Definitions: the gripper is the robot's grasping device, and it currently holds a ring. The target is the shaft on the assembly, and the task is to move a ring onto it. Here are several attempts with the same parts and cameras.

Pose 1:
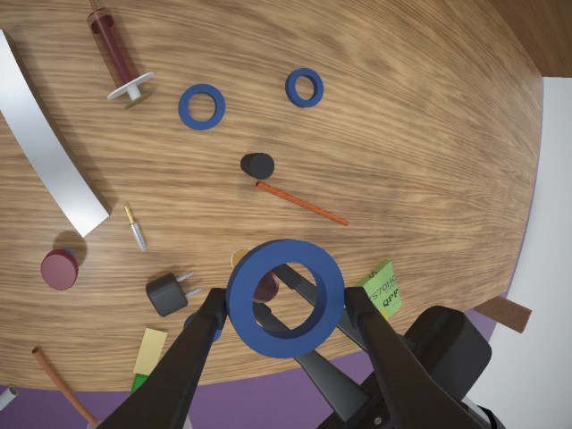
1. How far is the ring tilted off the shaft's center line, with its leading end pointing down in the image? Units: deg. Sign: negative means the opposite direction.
2

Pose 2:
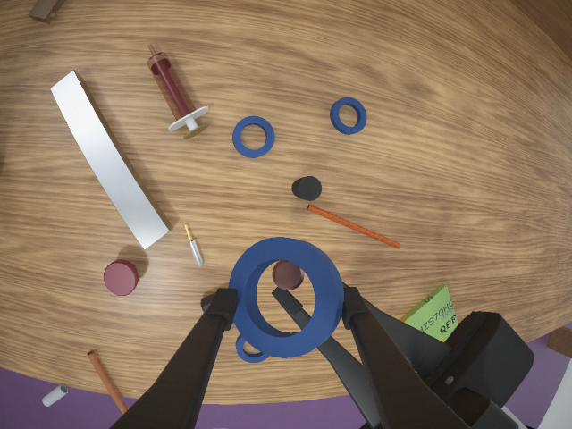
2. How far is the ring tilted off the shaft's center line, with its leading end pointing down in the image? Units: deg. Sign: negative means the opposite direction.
0

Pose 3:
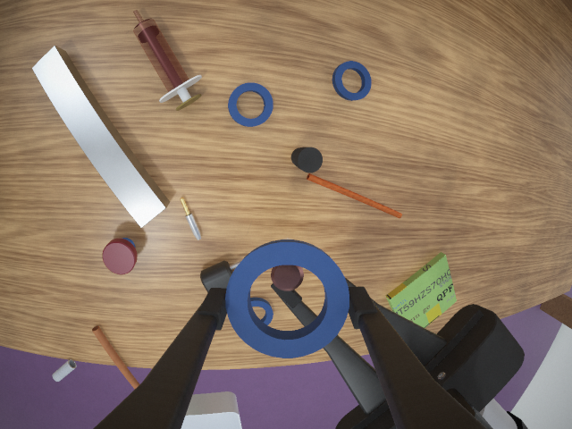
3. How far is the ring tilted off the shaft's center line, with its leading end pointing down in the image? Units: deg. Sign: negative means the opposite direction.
0

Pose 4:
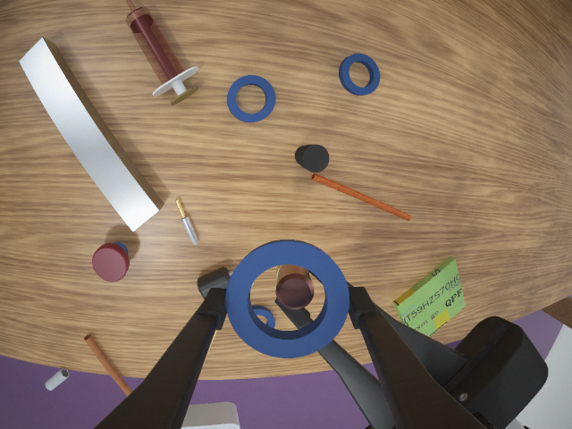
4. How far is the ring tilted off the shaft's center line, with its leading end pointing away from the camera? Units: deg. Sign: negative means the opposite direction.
0

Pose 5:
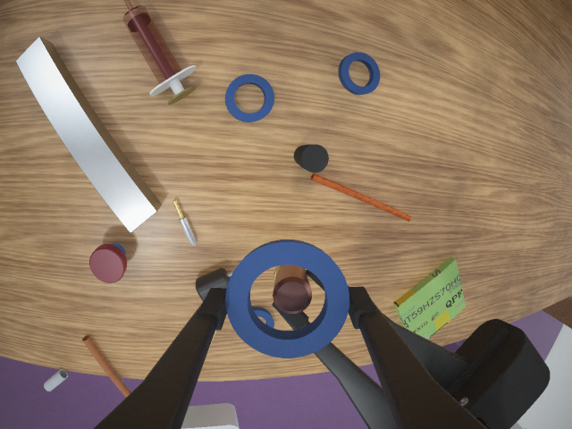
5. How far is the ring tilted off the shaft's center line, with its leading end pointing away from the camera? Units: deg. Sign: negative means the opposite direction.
0
